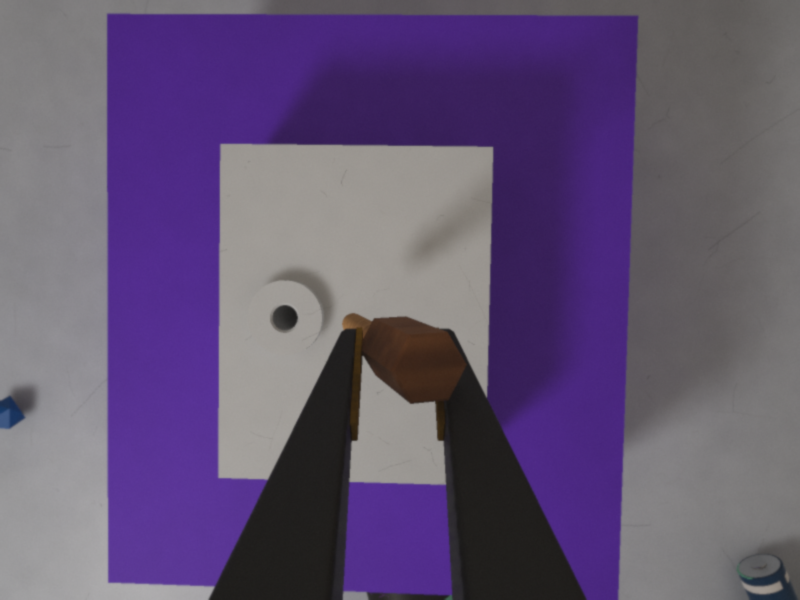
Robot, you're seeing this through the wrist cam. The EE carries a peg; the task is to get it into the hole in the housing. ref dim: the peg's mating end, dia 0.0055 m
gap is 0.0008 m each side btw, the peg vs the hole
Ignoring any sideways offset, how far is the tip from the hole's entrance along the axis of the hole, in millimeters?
Unclear when looking along the axis: probably 0 to 19 mm. A look from the side would settle it.

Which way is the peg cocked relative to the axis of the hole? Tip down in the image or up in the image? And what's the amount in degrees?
Up, 2.8 degrees

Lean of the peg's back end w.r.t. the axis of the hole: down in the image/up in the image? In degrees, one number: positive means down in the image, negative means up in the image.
2.8

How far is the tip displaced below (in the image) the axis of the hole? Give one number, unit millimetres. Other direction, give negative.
0
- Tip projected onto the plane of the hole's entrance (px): [358, 319]
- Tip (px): [352, 323]
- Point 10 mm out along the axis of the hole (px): [276, 320]
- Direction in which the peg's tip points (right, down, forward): [-0.28, -0.09, 0.96]

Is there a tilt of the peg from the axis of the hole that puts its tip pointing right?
No

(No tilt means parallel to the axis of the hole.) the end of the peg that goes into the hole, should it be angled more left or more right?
right
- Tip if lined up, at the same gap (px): [272, 321]
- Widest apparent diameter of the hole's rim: 26 px
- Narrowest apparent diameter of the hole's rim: 25 px
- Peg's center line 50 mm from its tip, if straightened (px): [321, 345]
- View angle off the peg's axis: 14.2 degrees
